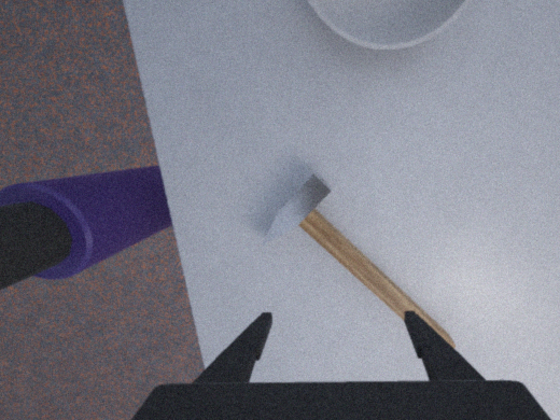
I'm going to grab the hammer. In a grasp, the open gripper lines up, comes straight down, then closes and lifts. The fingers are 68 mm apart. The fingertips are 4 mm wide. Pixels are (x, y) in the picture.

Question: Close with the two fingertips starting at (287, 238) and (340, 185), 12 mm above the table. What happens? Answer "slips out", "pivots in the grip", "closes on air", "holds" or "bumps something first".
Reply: holds
